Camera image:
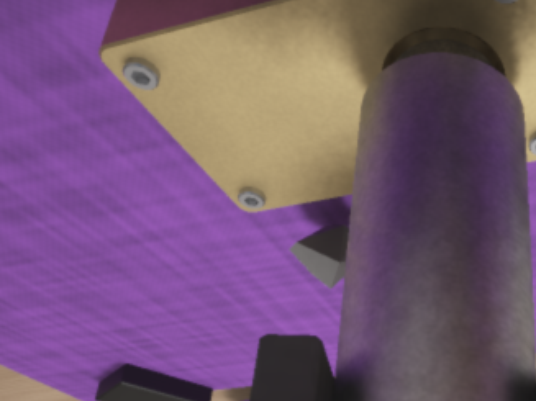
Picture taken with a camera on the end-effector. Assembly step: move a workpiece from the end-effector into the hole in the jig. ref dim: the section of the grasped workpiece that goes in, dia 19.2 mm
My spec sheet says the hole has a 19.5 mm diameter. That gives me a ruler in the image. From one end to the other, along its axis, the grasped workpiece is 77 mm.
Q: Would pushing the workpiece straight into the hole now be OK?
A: Yes. It's lined up and straight, so guide it straight in.

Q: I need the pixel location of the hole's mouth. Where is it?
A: (443, 82)

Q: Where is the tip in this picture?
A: (444, 86)

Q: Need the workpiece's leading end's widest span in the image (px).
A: 107 px

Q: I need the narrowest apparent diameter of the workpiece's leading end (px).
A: 87 px

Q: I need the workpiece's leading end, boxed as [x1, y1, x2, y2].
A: [390, 39, 497, 126]

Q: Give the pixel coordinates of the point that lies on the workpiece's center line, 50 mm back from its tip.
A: (438, 350)

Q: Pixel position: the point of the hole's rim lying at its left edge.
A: (386, 79)

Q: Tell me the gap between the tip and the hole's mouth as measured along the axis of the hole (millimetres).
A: 1.0 mm

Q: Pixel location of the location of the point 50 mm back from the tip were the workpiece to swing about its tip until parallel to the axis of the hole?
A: (437, 350)

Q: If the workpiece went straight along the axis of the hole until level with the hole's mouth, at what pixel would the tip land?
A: (444, 82)

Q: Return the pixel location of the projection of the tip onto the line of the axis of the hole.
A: (443, 86)

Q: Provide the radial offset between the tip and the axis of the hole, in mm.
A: 0.0 mm
